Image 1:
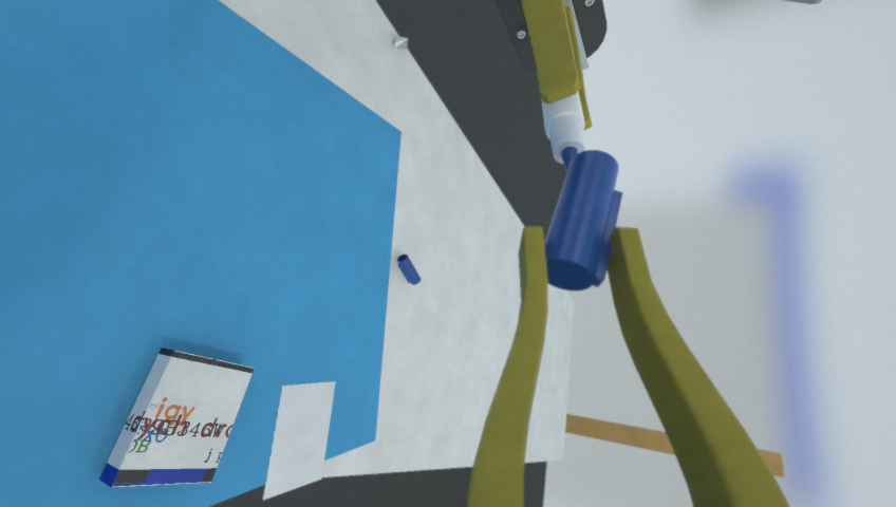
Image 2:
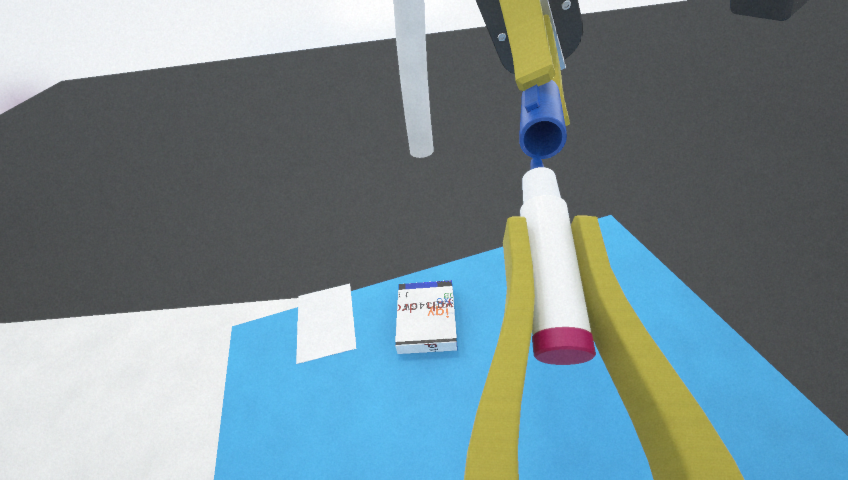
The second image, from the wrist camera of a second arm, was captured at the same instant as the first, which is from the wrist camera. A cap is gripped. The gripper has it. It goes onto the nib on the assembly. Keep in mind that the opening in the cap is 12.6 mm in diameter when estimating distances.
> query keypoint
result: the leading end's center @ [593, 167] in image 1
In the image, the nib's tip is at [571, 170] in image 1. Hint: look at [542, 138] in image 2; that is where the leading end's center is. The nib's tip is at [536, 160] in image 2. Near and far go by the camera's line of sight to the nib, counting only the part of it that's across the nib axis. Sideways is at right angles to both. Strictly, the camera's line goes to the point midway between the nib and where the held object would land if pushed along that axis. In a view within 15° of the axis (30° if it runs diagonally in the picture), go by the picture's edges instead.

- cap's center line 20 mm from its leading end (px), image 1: [581, 212]
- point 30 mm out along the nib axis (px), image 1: [583, 241]
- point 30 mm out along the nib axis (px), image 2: [528, 107]
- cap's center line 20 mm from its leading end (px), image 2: [541, 116]
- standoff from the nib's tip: 3.2 mm
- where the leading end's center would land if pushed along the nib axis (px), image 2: [543, 145]
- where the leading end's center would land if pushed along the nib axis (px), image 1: [592, 160]
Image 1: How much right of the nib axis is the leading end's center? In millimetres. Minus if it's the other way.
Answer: 6.9
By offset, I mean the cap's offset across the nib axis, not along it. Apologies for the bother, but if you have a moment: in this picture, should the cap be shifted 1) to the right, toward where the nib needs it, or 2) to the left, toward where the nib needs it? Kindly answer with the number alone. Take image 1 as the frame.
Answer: 2
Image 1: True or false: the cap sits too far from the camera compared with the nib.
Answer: False
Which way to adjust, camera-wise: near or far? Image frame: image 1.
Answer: Far.
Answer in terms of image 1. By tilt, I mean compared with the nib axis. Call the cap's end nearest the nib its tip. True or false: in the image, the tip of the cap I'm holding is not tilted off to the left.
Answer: True
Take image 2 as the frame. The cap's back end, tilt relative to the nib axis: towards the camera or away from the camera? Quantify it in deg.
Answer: 18° away
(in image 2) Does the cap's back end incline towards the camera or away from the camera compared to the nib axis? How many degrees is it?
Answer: 18° away
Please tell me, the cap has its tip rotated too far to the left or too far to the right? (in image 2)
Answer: Too far to the left.
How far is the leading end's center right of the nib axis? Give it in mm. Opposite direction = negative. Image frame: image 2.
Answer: 3.2
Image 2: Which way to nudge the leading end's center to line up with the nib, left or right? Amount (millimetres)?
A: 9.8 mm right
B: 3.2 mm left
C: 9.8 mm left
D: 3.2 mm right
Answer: B
